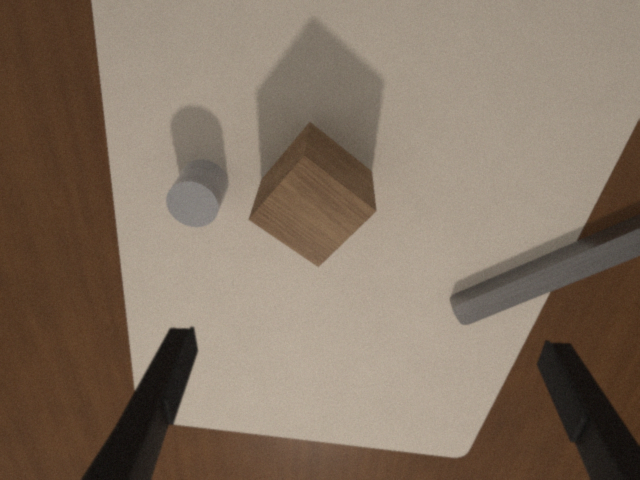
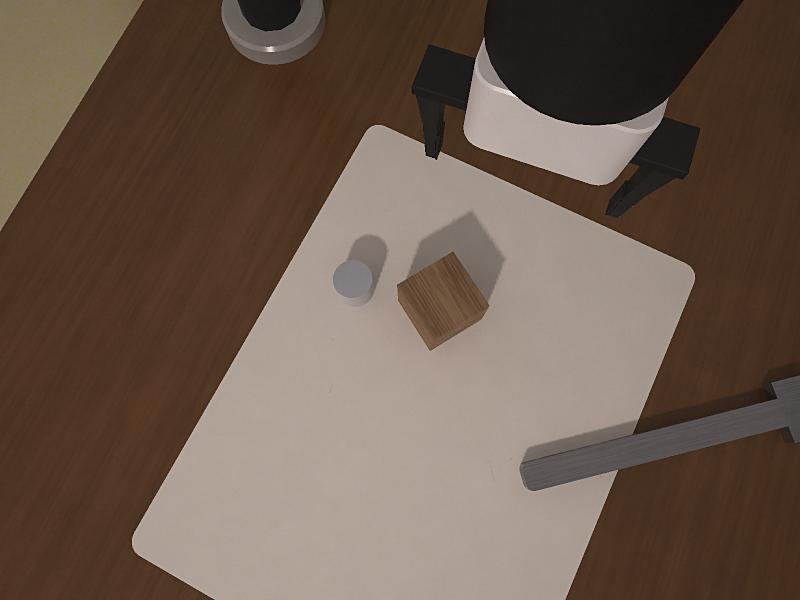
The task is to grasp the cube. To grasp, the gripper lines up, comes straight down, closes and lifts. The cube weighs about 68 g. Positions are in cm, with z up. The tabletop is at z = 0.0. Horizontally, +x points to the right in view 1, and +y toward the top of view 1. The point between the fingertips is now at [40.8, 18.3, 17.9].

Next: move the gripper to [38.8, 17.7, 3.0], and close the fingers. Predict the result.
It slips out as the fingers close.

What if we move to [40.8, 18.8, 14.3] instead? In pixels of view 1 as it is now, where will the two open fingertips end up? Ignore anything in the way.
[222, 246] and [505, 256]

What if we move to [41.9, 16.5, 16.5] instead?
[250, 350] and [547, 362]

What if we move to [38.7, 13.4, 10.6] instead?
[206, 299] and [409, 307]
